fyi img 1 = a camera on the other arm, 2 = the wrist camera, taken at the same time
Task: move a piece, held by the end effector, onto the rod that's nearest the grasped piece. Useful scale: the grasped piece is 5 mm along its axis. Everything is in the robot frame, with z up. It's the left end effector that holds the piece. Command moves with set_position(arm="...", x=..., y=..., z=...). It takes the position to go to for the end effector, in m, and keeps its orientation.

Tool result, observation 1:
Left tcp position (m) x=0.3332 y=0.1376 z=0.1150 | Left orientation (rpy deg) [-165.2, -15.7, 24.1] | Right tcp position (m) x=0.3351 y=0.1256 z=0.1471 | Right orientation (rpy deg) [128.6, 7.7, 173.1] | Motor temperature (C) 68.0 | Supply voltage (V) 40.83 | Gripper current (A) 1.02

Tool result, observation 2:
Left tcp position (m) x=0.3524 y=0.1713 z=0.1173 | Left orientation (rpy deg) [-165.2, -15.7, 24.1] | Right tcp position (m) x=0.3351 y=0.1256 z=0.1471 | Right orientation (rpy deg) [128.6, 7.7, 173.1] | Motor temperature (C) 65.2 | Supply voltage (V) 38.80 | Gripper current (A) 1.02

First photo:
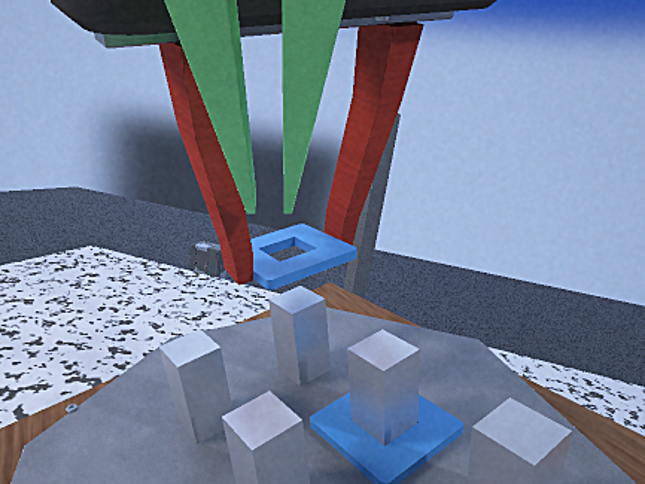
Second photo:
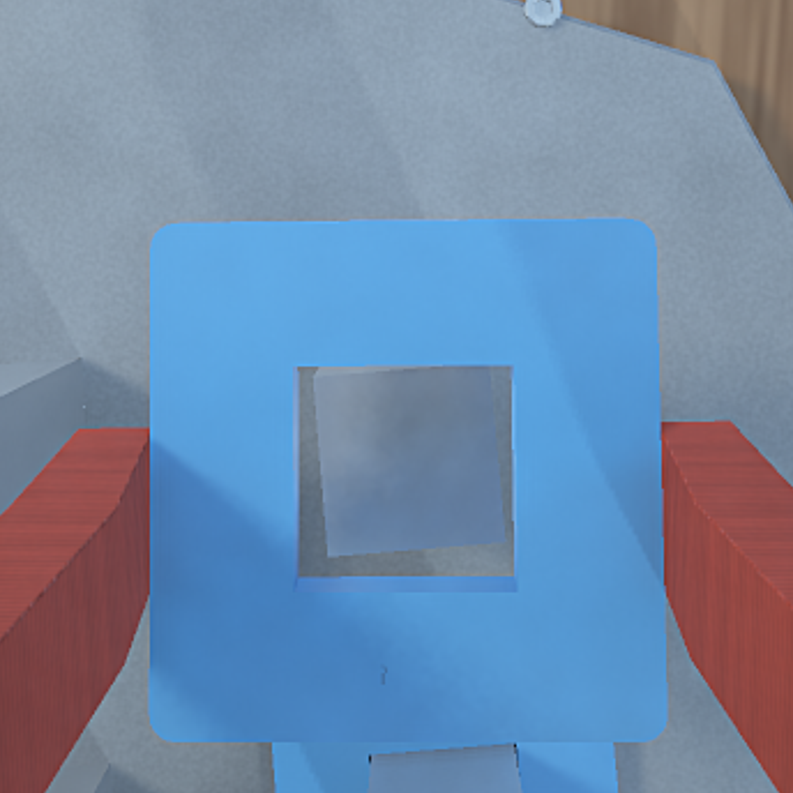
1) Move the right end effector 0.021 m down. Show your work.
Now at x=0.3351 y=0.1256 z=0.1471
Move by x=0.0000 y=0.0000 z=-0.0210
x: 0.3351 + 0.0000 = 0.3351
y: 0.1256 + 0.0000 = 0.1256
z: 0.1471 - 0.0210 = 0.1261
=> set_position(arm="right", x=0.3351, y=0.1256, z=0.1261)
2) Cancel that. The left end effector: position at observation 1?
x=0.3332 y=0.1376 z=0.1150
